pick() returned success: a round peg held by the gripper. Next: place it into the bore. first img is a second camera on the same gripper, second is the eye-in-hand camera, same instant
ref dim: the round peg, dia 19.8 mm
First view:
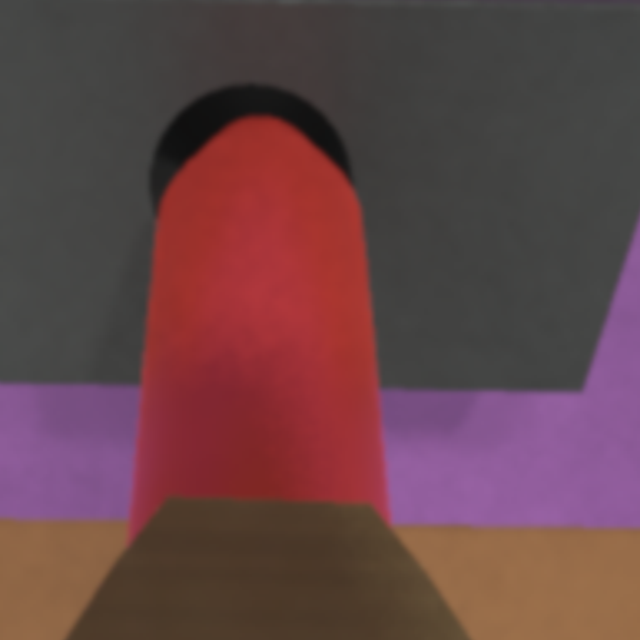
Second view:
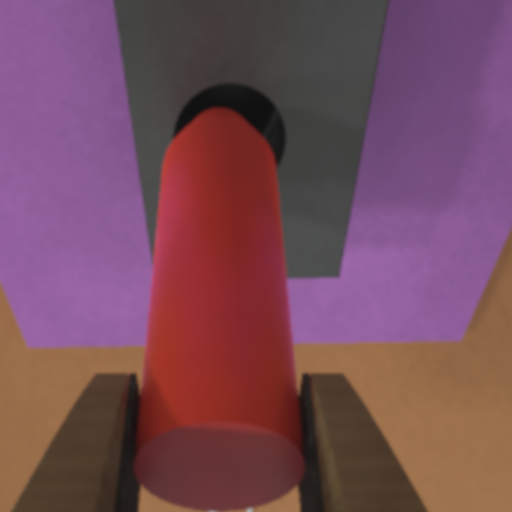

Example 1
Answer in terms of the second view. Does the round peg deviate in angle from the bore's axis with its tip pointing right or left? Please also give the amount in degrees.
0 deg
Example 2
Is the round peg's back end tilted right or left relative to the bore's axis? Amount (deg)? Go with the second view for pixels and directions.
0 deg
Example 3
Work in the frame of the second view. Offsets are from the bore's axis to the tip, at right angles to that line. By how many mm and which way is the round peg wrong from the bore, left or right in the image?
1.9 mm left
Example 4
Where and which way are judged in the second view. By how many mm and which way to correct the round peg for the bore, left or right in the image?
1.9 mm right
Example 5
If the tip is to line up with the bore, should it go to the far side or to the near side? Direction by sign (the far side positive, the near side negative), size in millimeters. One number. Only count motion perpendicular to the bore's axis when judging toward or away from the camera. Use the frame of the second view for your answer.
0.8
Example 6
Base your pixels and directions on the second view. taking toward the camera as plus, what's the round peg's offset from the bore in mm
+0.8 mm
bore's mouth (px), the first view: [250, 190]
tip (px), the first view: [259, 174]
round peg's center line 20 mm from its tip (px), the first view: [259, 290]
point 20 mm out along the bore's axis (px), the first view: [249, 306]
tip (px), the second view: [219, 139]
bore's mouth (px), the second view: [229, 143]
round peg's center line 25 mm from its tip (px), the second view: [219, 221]
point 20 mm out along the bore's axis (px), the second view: [230, 207]
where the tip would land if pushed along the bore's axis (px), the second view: [219, 138]
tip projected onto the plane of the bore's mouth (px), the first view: [259, 173]
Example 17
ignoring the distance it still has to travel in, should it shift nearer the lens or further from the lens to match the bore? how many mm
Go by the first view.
further from the lens, 1.8 mm
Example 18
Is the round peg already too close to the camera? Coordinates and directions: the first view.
Yes
